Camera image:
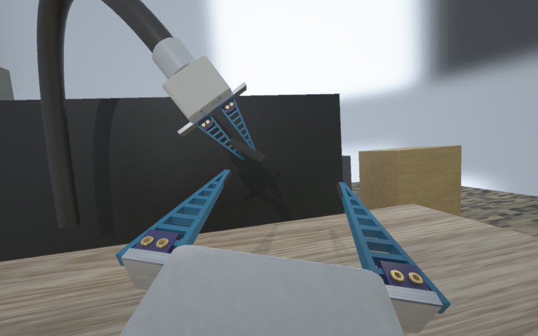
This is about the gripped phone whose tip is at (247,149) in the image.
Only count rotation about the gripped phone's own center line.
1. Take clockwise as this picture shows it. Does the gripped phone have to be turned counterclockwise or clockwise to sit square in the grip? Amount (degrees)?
clockwise, 24°
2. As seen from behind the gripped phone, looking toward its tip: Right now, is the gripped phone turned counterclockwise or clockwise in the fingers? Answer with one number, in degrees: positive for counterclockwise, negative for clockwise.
-24
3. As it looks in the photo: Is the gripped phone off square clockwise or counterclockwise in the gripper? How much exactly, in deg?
counterclockwise, 24°
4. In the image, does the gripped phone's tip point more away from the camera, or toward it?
toward
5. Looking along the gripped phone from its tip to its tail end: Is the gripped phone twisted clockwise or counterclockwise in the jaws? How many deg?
counterclockwise, 24°
